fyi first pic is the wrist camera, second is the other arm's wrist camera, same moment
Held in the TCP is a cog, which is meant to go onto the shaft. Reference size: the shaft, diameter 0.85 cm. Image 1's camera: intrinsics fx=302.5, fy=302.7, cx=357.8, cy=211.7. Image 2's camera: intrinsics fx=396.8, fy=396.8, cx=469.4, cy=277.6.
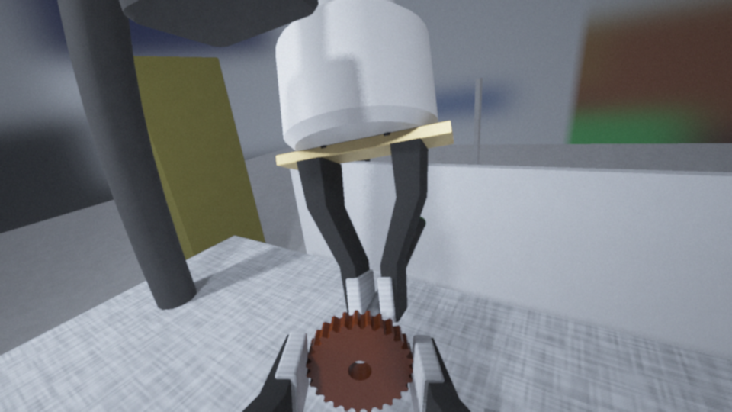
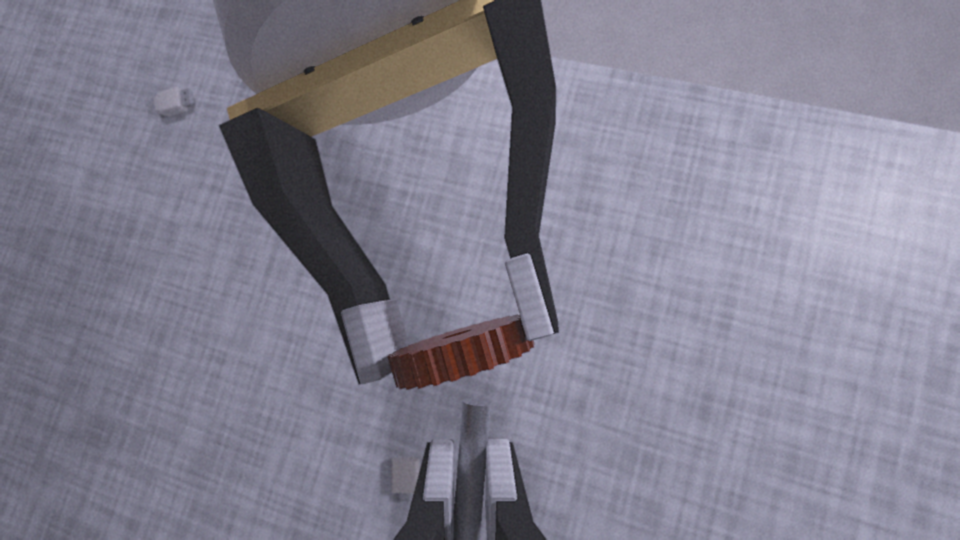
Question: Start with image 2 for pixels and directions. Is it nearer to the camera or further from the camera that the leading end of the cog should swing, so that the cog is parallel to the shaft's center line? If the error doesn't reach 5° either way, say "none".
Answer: none
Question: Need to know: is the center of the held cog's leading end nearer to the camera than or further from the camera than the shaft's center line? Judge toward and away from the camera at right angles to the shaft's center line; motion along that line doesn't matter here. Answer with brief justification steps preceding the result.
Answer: Image 2: leading end at (465, 363), shaft at (476, 402)
Image 1: leading end at (360, 353), shaft at (361, 337)
Let g be the gap along the axis, d the offset away from image 2's camera, and s the offset to the right in image 2
s ≈ -4.2 mm
In image 2 it looks 10.5 mm out along the axis: 0.97 g + 0.24 d = 10.5
In image 1 it looks 2.4 mm across the axis (right is positive): 0.52 d - 0.85 s = 2.4
Solving: g = 11.4 mm, d = -2.2 mm
Answer: Nearer
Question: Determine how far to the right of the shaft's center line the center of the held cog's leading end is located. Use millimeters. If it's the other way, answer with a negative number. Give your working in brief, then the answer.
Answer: Leading end at (465, 363), shaft at (476, 402)
Gap along the axis ≈ 11.4 mm
Pushed straight on, it lands at (462, 402)
Its miss has a component of 14.0 px to the left
Scale that way ≈ 3.36 px/mm
Offset = 14.0 / 3.36 = 4.2 mm
Answer: -4.2
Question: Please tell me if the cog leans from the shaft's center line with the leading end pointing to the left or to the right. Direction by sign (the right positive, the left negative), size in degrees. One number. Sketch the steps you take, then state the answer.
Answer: Leading end at (465, 363)
10 mm back along its center line: (456, 331)
If it were straight, that would be at (468, 329)
The difference has a component of 12.0 px to the left
At about 3.36 px/mm, that's 12.0 / 3.36 = 3.6 mm
Its rear end leans asin(3.6 / 10) = 21° that way, so its leading end points to the right
Answer: 21
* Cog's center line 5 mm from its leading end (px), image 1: (360, 363)
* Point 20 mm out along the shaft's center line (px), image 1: (343, 372)
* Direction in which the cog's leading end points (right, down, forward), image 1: [0.02, -0.28, 0.96]
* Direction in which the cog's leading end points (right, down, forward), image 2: [0.28, 0.96, -0.04]
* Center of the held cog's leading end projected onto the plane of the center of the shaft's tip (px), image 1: (369, 334)
